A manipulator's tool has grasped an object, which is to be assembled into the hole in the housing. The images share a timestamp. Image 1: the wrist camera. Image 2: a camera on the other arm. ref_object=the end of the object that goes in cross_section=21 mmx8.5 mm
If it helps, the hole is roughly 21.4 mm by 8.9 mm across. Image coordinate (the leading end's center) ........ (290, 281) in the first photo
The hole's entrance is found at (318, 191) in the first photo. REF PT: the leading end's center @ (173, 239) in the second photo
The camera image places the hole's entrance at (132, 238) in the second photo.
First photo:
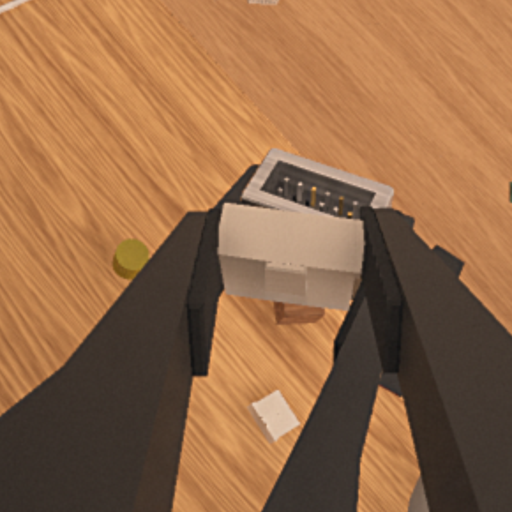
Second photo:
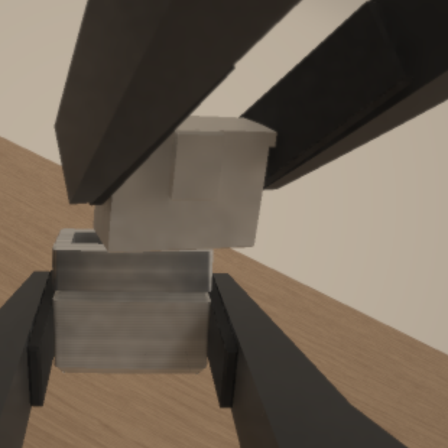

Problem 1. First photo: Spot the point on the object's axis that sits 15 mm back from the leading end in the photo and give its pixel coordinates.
(290, 242)
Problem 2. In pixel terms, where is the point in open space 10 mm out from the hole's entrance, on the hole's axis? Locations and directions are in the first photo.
(319, 157)
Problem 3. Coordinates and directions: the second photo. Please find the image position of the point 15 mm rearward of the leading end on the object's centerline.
(184, 133)
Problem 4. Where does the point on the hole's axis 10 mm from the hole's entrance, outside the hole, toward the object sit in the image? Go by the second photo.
(133, 182)
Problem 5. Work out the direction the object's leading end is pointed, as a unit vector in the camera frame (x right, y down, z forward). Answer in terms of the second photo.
[-0.07, 0.94, 0.32]
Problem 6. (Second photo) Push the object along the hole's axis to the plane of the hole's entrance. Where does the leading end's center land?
(172, 280)
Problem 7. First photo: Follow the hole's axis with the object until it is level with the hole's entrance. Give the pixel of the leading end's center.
(290, 299)
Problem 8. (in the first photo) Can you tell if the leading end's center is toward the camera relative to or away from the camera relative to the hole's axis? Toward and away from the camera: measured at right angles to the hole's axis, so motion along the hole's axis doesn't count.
toward
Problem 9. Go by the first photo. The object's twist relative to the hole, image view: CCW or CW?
CCW
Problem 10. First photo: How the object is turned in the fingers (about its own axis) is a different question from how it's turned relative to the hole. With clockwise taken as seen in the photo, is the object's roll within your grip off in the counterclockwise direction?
No
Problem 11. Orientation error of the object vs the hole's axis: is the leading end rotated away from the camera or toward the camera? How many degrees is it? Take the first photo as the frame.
away, 9°
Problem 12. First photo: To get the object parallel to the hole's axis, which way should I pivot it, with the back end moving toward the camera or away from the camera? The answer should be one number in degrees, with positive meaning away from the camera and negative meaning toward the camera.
9
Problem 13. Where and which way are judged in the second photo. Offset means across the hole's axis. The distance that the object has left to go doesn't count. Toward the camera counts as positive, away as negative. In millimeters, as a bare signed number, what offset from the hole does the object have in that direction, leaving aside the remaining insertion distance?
24.6
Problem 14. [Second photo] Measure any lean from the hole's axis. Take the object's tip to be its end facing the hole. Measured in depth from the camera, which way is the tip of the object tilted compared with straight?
Away from the camera
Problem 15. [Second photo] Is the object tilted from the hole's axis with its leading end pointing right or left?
left
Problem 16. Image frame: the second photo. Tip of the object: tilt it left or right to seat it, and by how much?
Right by 4°
